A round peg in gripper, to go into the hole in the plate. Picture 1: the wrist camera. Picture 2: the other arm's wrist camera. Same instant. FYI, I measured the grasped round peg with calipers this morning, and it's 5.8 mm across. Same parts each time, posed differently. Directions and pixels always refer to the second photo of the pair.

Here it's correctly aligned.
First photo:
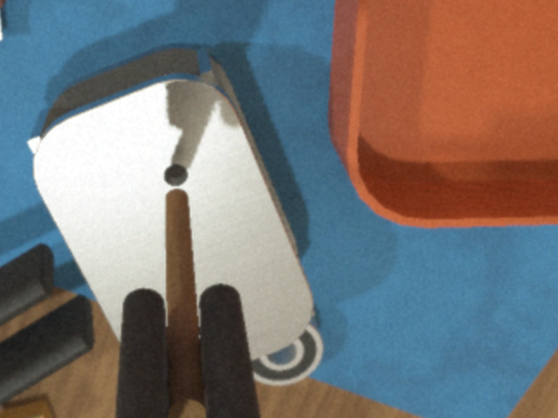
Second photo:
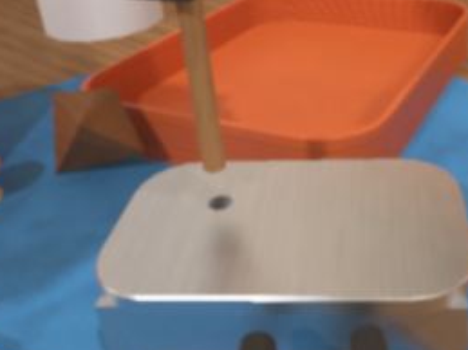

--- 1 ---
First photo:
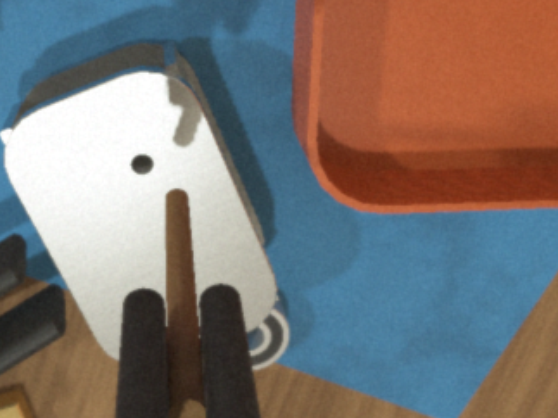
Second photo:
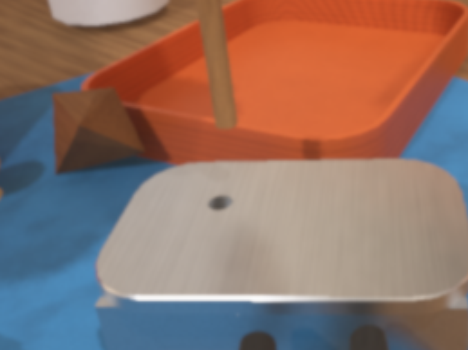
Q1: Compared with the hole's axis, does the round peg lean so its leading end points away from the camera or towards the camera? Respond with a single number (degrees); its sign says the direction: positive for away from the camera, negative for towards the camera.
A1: +1

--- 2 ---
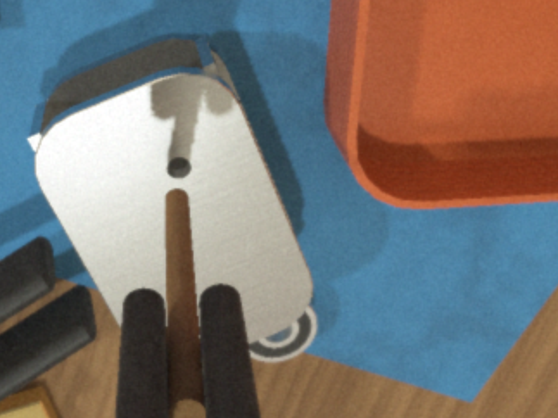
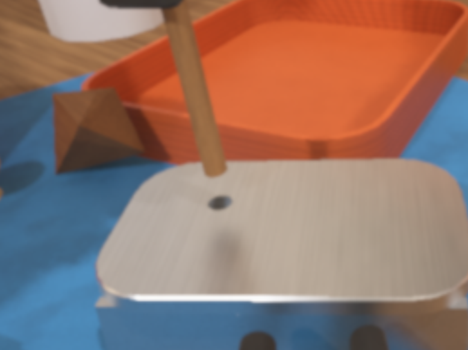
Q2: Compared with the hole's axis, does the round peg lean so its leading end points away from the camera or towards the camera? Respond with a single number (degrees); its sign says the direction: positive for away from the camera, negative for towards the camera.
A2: +1

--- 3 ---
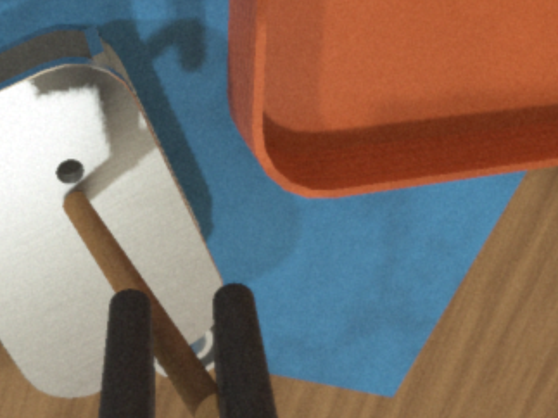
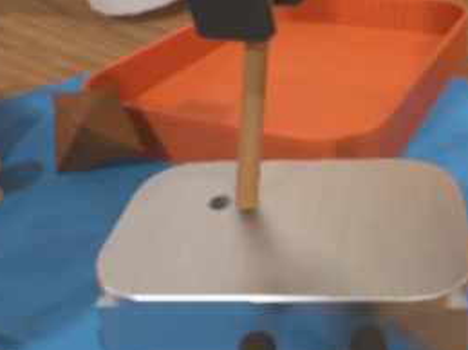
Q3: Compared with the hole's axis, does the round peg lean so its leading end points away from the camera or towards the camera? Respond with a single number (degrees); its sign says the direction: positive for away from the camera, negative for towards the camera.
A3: -11
